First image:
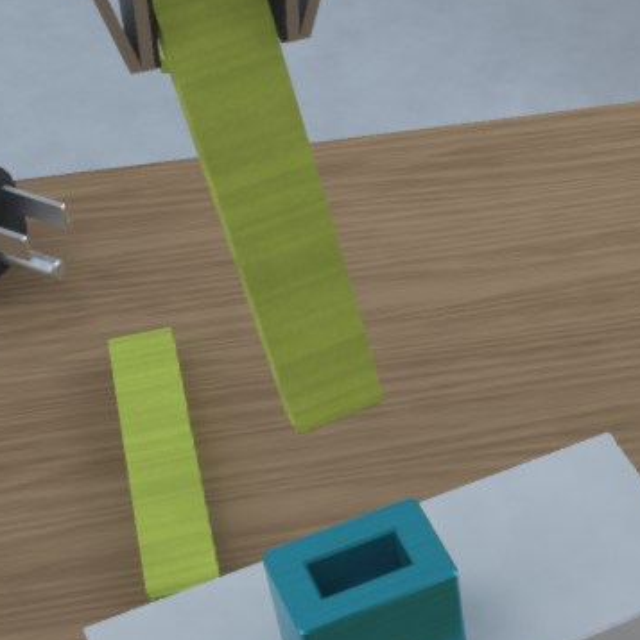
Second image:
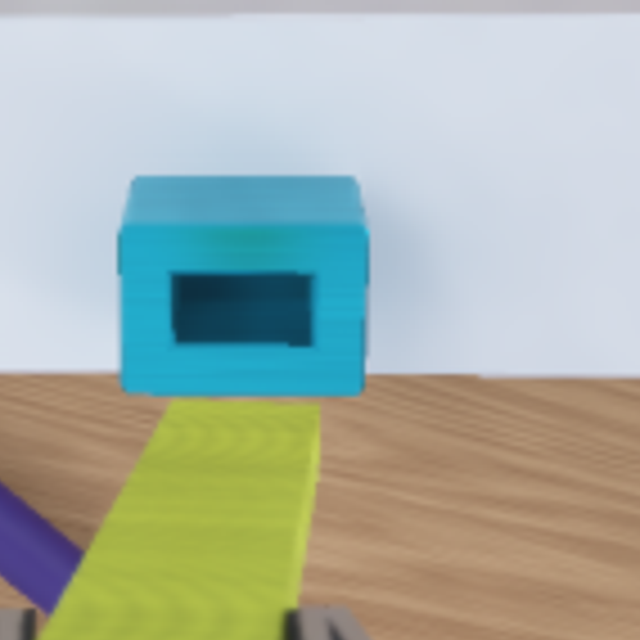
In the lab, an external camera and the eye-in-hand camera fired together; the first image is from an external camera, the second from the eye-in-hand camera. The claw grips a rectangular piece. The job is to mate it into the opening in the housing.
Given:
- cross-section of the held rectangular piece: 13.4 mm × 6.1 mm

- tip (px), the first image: [336, 410]
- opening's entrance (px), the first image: [359, 562]
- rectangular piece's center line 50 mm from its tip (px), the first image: [242, 115]
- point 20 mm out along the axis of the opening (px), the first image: [343, 477]
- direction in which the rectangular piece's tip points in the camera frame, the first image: [0.11, 0.78, 0.61]
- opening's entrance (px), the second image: [242, 311]
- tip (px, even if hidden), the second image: [246, 432]
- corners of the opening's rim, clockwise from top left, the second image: [171, 275], [314, 276], [313, 347], [172, 346]
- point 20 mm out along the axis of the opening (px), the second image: [241, 371]
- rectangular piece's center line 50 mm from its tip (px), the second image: [191, 590]
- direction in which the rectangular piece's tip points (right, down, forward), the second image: [0.12, -0.21, 0.97]
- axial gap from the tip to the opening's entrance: 34.9 mm
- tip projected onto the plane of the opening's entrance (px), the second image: [247, 319]
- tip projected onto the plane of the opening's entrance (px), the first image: [364, 564]
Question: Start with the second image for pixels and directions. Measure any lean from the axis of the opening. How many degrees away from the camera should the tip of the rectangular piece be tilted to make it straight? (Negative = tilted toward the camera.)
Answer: -8°
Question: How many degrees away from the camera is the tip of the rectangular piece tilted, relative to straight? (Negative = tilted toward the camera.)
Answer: 8°
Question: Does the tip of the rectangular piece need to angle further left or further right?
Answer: Further left
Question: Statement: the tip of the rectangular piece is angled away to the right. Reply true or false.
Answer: true
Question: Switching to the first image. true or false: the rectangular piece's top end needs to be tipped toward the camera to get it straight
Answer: true
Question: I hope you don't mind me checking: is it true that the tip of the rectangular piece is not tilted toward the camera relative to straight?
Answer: No
